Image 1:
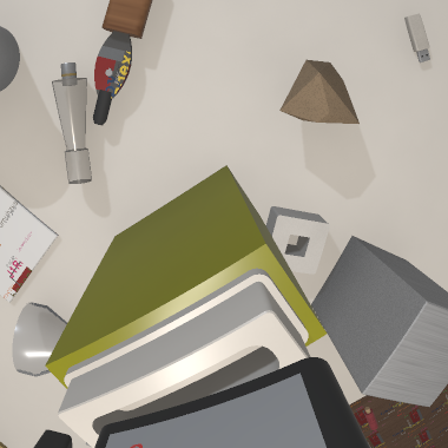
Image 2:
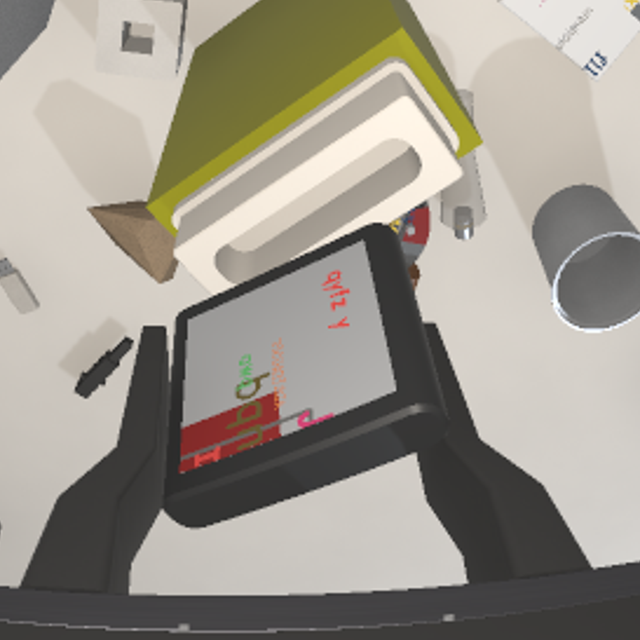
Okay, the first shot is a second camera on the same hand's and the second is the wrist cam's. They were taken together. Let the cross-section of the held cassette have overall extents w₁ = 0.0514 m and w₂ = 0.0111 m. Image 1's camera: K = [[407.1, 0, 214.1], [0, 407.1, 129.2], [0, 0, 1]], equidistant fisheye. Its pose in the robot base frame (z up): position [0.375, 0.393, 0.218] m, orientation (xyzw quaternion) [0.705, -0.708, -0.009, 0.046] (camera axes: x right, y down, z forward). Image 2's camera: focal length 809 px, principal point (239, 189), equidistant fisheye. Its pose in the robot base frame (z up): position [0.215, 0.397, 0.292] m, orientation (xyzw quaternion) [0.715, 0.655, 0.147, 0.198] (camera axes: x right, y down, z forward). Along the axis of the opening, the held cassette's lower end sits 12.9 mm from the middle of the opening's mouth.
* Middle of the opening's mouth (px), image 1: (180, 402)
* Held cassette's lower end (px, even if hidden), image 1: (212, 413)
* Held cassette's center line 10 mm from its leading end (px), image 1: (212, 445)
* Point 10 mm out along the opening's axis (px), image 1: (179, 431)
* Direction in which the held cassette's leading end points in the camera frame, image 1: [0.00, 0.00, 1.00]
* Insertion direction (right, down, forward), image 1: [-0.05, -0.08, 1.00]
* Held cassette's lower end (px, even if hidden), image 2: (284, 284)
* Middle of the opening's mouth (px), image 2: (315, 215)
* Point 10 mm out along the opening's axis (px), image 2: (316, 240)
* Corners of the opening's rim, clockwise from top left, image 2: (205, 257), (399, 129), (430, 170), (238, 292)
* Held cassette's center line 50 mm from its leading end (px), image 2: (300, 476)
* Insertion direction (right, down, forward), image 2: [0.05, -0.48, 0.88]
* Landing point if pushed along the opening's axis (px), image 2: (285, 250)
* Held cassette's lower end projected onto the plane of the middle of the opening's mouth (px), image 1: (210, 376)

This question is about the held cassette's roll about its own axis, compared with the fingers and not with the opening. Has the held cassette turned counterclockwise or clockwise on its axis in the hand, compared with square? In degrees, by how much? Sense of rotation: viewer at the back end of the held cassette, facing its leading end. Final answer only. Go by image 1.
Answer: Counterclockwise, 30.5°

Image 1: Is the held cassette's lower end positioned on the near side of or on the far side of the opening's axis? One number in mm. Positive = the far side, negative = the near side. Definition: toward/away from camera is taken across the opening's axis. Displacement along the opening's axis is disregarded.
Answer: -8.6

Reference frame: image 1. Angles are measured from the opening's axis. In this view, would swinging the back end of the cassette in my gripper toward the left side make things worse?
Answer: Yes

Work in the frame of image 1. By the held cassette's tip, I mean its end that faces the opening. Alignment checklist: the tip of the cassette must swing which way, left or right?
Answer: left

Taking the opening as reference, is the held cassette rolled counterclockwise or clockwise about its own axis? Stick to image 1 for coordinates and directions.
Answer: Clockwise

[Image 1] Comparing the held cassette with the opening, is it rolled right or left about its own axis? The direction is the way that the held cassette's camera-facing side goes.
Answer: Right

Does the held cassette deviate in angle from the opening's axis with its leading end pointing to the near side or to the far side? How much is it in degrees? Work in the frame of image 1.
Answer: Far side, 4.5°

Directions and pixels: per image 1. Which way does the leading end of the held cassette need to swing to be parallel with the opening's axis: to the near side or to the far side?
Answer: Near side

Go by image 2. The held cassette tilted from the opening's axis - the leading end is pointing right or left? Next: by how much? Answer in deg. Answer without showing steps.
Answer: Left, 3.1°

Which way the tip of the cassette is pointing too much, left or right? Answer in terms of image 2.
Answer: It points too much to the left.
